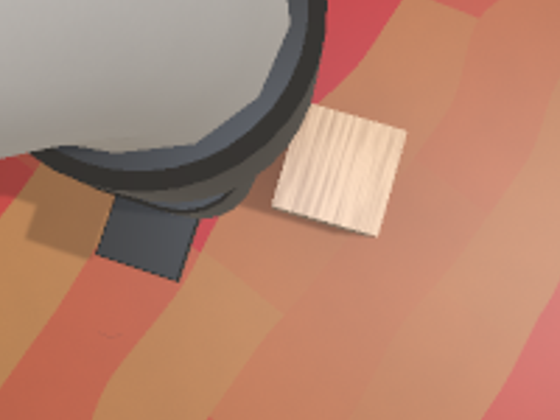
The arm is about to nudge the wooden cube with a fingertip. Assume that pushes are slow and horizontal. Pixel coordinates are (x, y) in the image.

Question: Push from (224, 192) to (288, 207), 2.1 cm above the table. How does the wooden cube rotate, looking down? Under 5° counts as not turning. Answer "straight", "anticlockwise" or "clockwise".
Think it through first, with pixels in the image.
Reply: In the image, it goes mostly right.
The center of mass is at (337, 172).
The push's line passes below the center of mass.
Pushing right, below the center of mass, turns it counterclockwise.
Answer: anticlockwise
